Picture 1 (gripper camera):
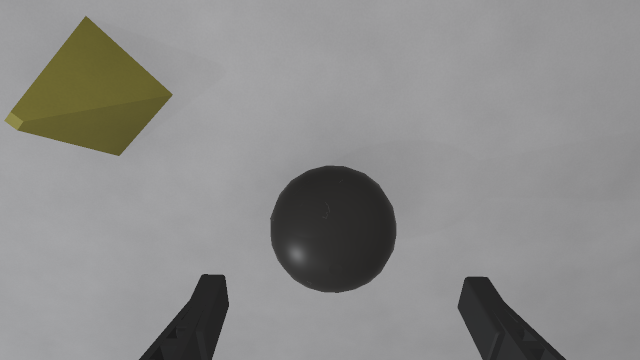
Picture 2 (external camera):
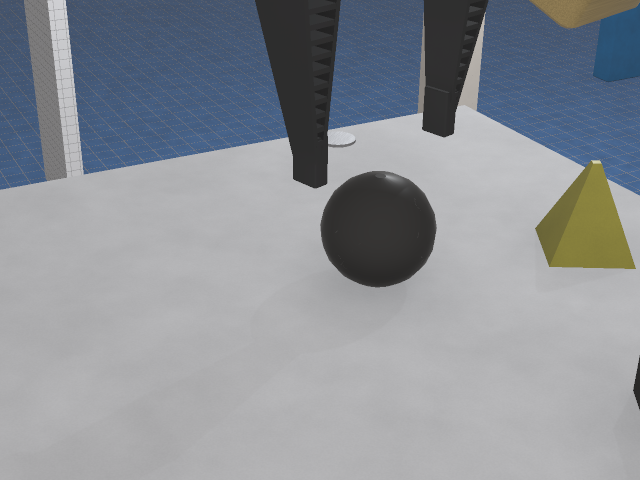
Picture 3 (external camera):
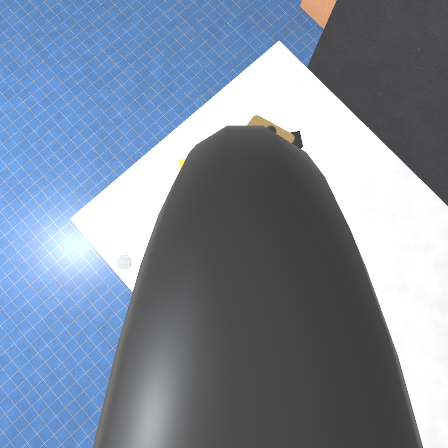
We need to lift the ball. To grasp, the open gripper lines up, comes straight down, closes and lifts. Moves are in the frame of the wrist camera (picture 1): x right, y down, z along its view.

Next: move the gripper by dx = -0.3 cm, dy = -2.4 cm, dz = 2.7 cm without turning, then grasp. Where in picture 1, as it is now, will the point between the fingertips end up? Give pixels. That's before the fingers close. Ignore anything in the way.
(333, 215)

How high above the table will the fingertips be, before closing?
3.5 cm

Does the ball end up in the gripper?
Yes.
